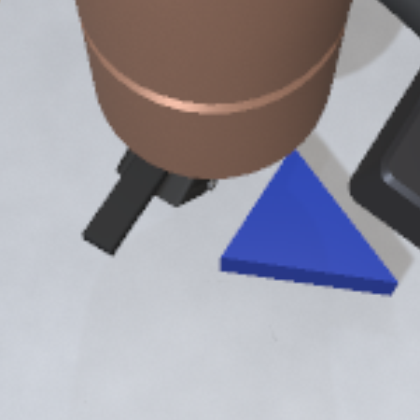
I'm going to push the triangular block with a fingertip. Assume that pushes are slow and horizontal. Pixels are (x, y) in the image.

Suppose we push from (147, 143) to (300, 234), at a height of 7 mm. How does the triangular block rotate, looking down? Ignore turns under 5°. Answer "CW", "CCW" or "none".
none
